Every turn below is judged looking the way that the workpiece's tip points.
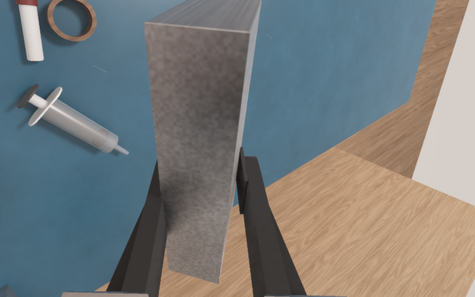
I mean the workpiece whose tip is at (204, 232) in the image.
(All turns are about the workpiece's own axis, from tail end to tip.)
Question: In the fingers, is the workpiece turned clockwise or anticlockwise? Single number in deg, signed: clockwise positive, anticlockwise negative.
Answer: 13
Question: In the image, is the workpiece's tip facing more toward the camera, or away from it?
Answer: away
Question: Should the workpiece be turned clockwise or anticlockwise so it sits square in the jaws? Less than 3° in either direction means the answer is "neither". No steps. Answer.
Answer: anticlockwise
